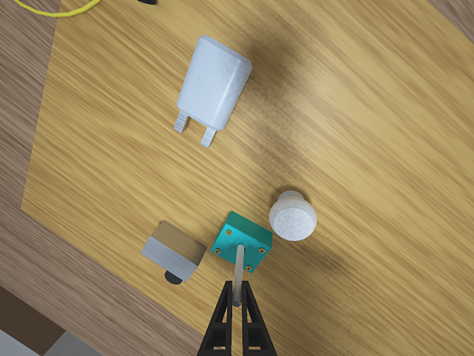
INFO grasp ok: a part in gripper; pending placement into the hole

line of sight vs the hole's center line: 43 degrees
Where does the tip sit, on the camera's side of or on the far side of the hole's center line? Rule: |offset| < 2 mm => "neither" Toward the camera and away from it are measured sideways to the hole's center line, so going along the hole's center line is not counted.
camera's side
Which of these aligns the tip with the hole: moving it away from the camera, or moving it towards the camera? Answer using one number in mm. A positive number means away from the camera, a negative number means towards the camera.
4.1
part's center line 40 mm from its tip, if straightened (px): (228, 293)
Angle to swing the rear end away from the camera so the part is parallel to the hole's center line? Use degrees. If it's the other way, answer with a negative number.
2
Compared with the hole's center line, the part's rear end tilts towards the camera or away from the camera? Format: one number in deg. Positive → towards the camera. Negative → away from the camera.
2
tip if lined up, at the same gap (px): (240, 251)
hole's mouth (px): (241, 249)
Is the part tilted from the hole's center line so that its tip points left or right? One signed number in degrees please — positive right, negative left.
-7
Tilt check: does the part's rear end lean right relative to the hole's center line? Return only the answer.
yes
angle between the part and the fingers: 4 degrees
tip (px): (240, 247)
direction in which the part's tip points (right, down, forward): [0.07, -0.38, 0.92]
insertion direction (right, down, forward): [0.20, -0.37, 0.91]
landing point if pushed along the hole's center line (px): (241, 245)
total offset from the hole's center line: 4.2 mm
